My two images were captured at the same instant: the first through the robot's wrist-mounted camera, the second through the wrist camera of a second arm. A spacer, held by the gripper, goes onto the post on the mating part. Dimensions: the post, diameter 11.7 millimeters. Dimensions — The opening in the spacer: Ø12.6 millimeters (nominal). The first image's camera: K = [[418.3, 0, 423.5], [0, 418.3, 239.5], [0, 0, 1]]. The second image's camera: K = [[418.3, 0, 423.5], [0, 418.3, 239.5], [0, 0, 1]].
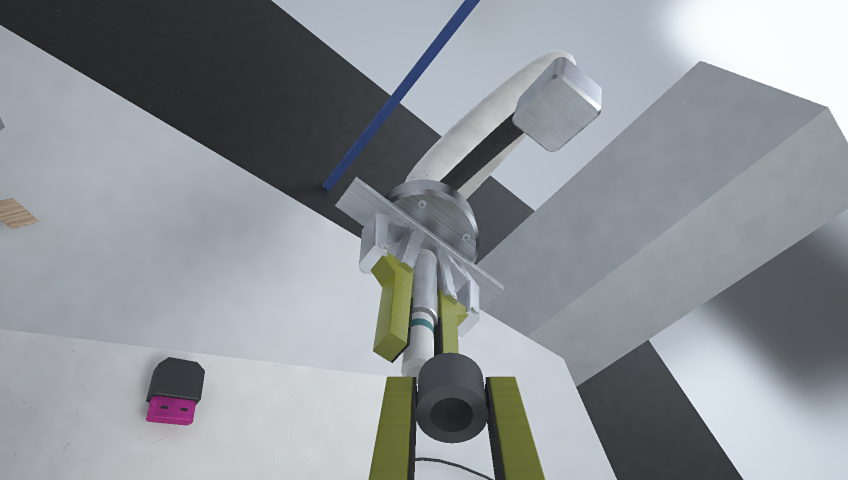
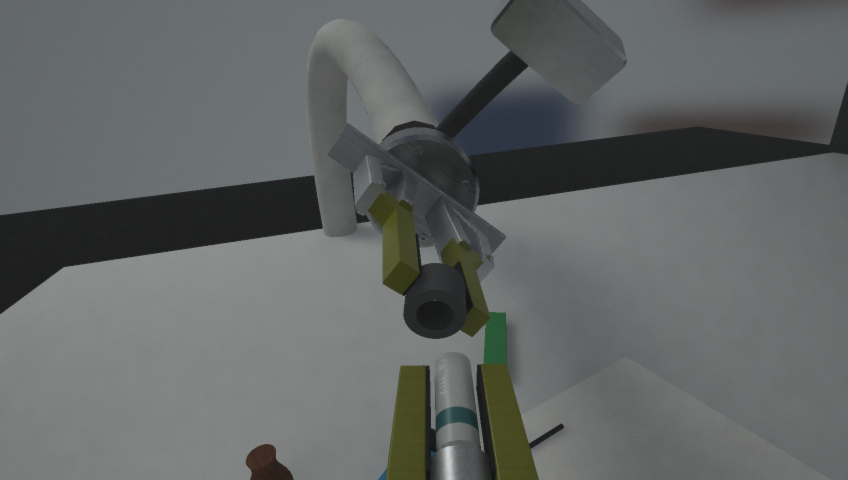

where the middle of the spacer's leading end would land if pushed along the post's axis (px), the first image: (449, 361)
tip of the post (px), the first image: (417, 375)
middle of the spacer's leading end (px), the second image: (434, 315)
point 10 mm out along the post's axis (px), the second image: (450, 339)
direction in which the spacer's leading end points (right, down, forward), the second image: [-0.04, 0.50, -0.87]
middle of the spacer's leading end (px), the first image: (450, 379)
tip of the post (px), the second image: (452, 360)
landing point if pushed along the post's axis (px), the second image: (435, 334)

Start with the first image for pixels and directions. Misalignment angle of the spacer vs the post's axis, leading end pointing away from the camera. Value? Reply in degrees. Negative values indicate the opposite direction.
1.7

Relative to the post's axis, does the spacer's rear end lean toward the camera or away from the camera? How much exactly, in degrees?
toward, 1.7 degrees
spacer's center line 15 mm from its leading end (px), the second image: (435, 288)

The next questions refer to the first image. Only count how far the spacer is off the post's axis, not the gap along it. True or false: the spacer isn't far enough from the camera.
True

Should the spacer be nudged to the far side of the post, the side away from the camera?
Yes
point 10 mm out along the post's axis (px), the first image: (416, 395)
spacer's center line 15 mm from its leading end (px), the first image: (451, 412)
